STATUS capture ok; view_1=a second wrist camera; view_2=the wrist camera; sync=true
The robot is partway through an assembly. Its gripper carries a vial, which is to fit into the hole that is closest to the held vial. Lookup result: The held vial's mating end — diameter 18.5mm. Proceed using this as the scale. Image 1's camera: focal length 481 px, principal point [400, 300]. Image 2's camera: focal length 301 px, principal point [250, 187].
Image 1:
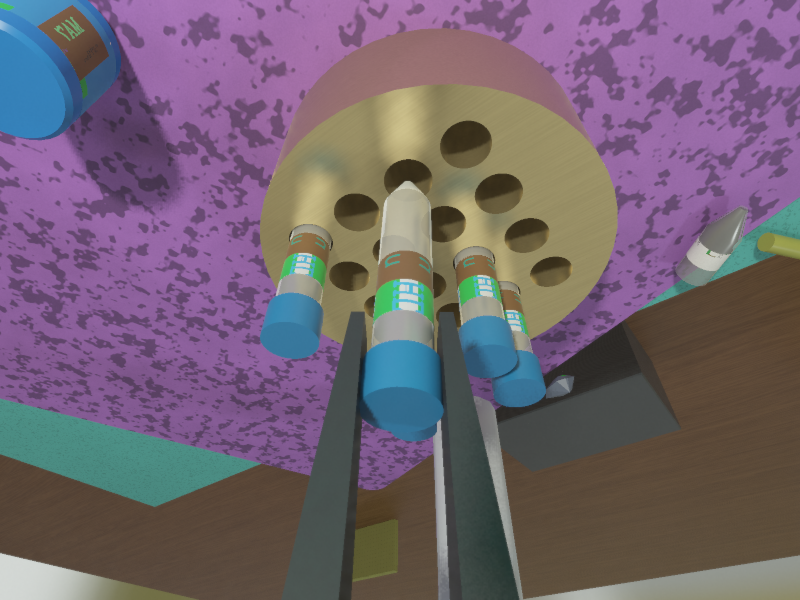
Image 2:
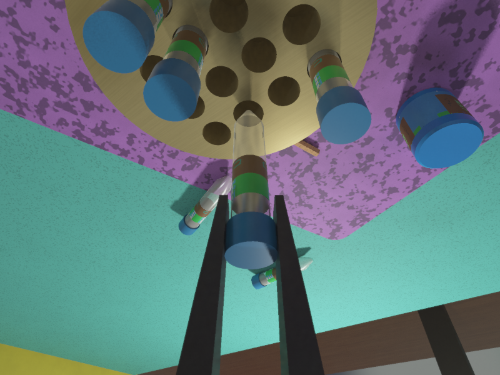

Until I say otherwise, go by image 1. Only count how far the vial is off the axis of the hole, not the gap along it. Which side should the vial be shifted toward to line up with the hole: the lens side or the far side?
the lens side

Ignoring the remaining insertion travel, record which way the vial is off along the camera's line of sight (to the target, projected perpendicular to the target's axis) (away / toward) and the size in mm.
Away, 1.4 mm
